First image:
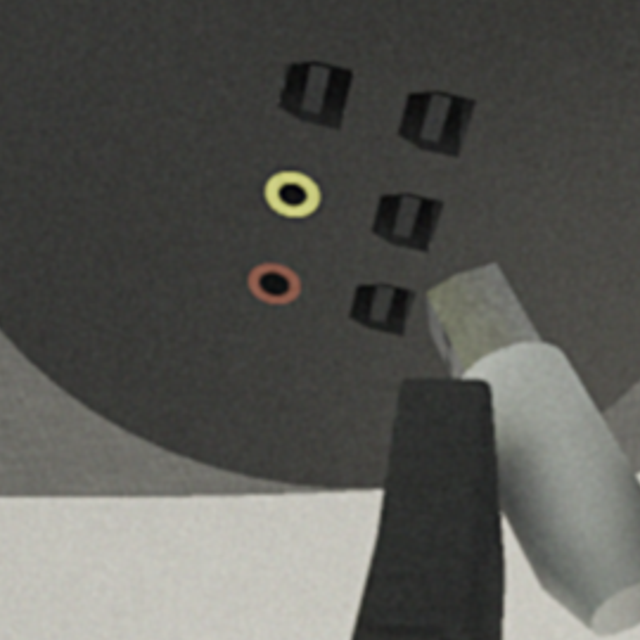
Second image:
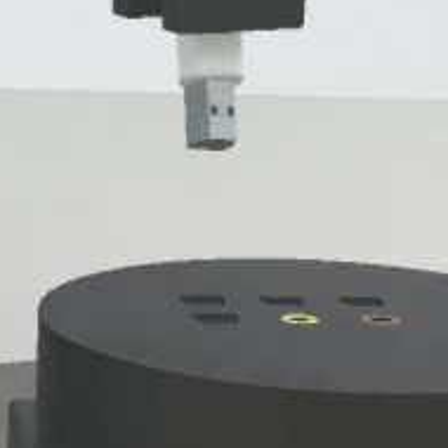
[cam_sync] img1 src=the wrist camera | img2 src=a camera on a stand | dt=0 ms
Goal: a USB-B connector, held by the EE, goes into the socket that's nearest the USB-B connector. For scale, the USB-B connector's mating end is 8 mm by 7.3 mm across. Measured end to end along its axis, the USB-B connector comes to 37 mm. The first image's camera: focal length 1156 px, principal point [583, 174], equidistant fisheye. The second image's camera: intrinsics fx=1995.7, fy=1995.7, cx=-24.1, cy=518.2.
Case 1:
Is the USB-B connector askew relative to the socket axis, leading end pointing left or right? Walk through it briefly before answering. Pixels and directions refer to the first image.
Leading end at [461, 300]
30 mm back along its center line: [592, 539]
If it were straight, that would be at [450, 546]
The difference has a component of 144.2 px right
At about 12.18 px/mm, that's 144.2 / 12.18 = 11.8 mm
Its tail end leans asin(11.8 / 30) = 23° that way, so its leading end points left
Answer: left
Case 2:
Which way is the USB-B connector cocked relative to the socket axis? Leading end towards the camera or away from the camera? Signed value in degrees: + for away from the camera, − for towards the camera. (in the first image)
-3
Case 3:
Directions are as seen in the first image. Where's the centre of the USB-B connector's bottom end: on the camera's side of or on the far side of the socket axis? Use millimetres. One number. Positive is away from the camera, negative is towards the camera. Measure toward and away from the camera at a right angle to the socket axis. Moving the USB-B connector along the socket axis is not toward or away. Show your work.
The first image: leading end at [461, 300], socket at [435, 122]
The second image: leading end at [214, 145], socket at [203, 300]
Let g be the gap along the axis, d the offset away from the first image's camera, and s the offset to the right in the first image
s ≈ 4.4 mm
In the first image it looks 17.2 mm out along the axis: 0.55 g + 0.84 d - 0.02 s = 17.2
In the second image it looks 29.1 mm out along the axis: 0.98 g + 0.08 d + 0.21 s = 29.1
Solving: g = 28.6 mm, d = 1.9 mm
Answer: 1.9
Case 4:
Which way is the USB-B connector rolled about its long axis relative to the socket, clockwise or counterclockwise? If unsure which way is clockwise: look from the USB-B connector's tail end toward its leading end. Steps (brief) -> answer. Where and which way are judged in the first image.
Across its leading end, its midline runs from [427, 310] to [496, 289]
Matched to the socket, that would run from [428, 302] to [494, 297]
So it's rolled about 18° counterclockwise
Answer: counterclockwise
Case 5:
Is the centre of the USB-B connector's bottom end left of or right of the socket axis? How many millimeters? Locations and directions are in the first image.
right, 4.4 mm
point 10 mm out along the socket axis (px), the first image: [429, 171]
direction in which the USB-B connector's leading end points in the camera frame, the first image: [-0.43, -0.60, 0.68]
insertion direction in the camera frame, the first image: [-0.05, -0.58, 0.81]
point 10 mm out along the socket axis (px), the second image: [206, 248]
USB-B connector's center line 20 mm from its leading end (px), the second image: [209, 41]
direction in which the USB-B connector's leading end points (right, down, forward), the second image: [0.03, 1.00, -0.07]
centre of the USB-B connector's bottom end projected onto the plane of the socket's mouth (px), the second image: [205, 295]
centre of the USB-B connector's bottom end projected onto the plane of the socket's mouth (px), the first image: [471, 138]
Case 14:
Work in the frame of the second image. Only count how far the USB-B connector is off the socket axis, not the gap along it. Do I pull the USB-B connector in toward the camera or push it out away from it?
Pull it in toward the camera, 4.8 mm.
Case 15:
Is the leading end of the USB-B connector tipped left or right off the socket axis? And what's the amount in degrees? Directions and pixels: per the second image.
right, 6 degrees
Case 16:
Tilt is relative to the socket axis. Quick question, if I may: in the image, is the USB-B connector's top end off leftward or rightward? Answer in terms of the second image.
It is off 6° leftward.
